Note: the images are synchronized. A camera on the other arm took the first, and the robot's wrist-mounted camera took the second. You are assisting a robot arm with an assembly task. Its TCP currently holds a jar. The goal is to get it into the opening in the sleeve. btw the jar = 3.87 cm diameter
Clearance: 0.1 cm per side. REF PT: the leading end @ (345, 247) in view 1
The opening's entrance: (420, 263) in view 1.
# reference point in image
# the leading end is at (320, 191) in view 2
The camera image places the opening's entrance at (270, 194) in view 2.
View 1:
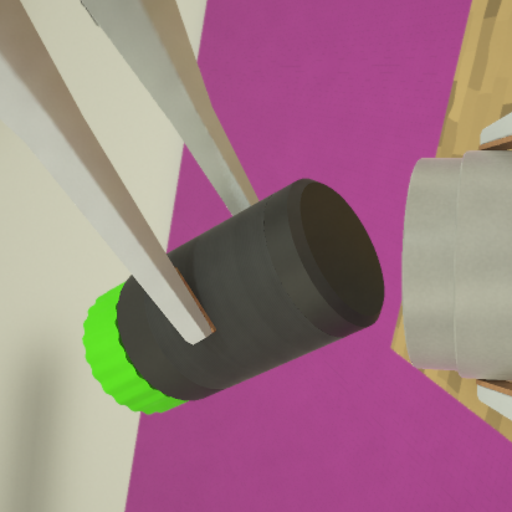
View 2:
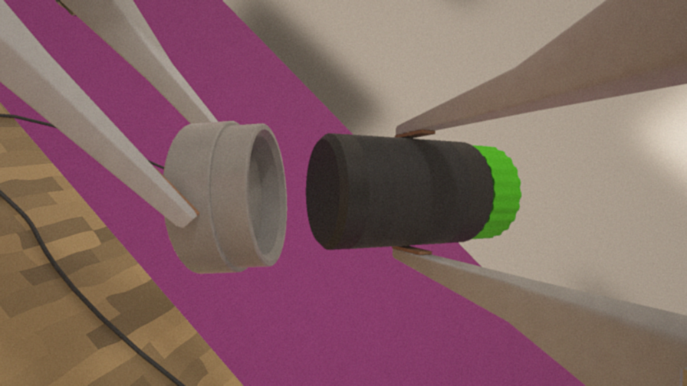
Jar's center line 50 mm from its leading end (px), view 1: (191, 324)
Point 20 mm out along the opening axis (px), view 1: (338, 261)
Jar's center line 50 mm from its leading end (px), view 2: (445, 192)
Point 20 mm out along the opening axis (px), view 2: (328, 191)
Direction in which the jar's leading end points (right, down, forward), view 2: [-0.93, 0.00, -0.38]
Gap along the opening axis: 17.9 mm
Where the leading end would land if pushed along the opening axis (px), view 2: (267, 194)
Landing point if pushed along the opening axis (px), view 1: (419, 249)

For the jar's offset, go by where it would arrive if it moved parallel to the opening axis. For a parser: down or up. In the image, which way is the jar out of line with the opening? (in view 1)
up

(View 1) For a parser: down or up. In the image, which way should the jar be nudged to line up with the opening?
down

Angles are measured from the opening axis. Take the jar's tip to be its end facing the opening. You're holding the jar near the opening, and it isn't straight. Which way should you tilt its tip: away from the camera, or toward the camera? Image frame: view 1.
away

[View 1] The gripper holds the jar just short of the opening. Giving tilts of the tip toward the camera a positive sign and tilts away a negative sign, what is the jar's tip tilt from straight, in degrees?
+11°

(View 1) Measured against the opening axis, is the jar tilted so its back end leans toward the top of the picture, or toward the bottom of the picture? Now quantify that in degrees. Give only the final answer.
Down, 25 degrees

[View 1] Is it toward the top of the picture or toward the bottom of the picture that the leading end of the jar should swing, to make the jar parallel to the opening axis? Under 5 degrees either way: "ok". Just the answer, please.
Down

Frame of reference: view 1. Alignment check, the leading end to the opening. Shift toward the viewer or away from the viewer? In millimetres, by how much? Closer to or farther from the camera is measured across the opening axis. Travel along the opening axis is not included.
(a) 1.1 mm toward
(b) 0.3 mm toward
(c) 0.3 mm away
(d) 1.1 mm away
d

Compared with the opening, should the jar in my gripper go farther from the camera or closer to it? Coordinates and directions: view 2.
It should go farther from the camera.

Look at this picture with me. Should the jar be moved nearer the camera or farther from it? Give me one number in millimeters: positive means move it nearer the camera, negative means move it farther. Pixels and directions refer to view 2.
-3.4 mm
